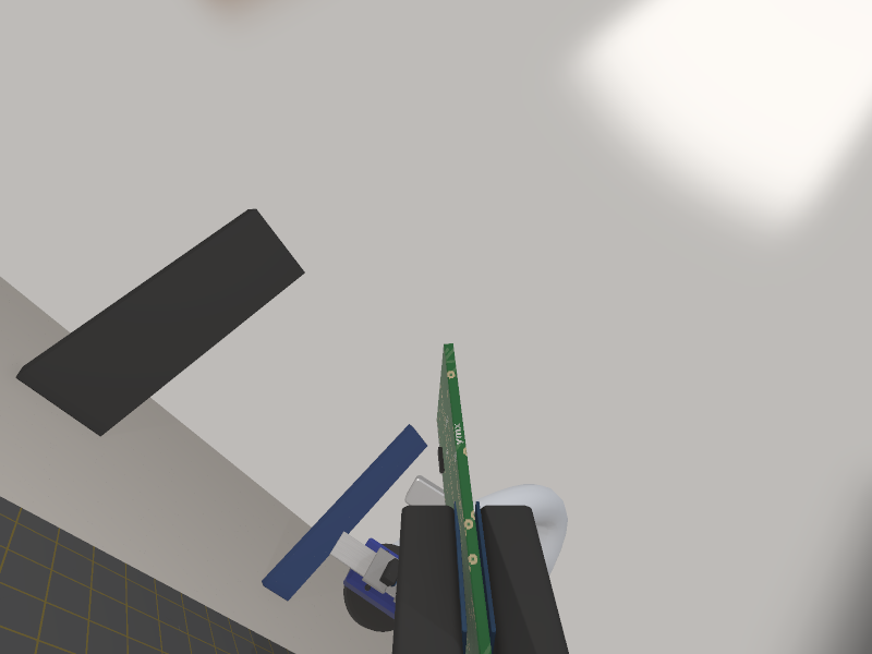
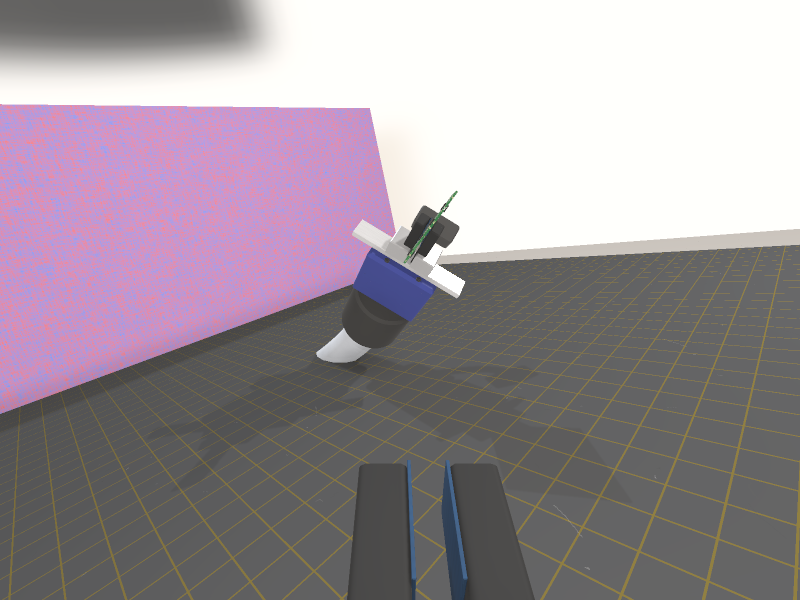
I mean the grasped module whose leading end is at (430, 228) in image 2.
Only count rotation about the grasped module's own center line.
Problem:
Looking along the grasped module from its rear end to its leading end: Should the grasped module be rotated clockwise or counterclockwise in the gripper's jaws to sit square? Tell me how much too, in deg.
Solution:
clockwise, 5 degrees
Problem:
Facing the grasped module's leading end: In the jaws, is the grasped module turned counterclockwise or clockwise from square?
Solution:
clockwise
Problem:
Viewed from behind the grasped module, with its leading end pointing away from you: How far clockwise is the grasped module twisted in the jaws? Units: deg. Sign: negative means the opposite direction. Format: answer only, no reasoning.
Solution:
-5
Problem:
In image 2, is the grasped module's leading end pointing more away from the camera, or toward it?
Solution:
toward
